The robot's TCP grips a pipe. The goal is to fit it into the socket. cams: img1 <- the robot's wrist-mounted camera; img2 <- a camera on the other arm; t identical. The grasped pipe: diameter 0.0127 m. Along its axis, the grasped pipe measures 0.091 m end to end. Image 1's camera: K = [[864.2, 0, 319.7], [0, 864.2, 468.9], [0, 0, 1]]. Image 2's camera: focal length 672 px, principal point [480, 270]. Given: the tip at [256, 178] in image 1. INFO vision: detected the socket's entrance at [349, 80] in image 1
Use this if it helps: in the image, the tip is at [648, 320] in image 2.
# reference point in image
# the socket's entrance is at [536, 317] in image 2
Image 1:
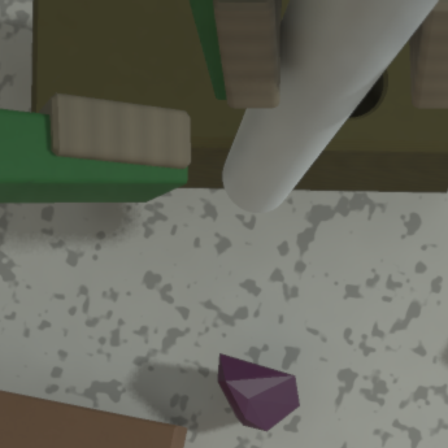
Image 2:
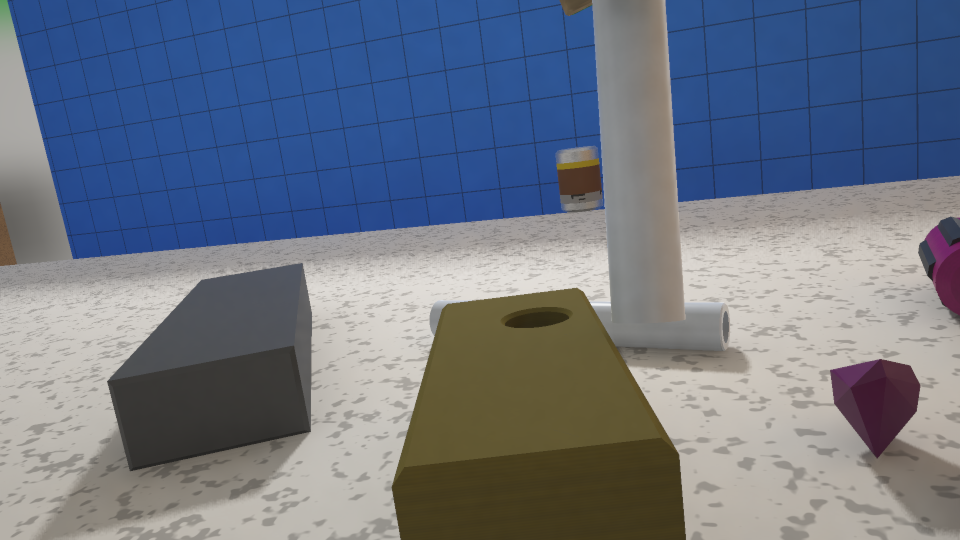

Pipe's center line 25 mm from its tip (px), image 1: [278, 139]
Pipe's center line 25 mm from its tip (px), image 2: [639, 180]
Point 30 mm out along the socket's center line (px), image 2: [518, 169]
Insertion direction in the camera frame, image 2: [0.13, 0.97, 0.19]
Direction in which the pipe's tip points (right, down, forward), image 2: [0.06, 1.00, -0.02]
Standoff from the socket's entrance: 0.0016 m
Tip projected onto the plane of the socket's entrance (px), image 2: [649, 329]
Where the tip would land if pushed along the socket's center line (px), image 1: [257, 181]
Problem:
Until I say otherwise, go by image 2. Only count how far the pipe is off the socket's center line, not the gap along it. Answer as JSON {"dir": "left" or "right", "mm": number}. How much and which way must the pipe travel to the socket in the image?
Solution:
{"dir": "left", "mm": 20.8}
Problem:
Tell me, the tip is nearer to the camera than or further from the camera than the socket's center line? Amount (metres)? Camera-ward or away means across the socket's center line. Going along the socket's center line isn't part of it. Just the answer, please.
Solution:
0.0146 m nearer
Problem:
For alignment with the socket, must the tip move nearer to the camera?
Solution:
No
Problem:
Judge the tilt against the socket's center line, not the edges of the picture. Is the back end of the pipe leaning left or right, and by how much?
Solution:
Right, 2°
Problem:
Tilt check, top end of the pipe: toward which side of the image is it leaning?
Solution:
Right
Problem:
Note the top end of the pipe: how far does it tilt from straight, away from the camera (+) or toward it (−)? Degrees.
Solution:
13°
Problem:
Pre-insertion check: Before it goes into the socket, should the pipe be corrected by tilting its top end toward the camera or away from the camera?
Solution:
Its top end should be tilted 13° toward the camera.
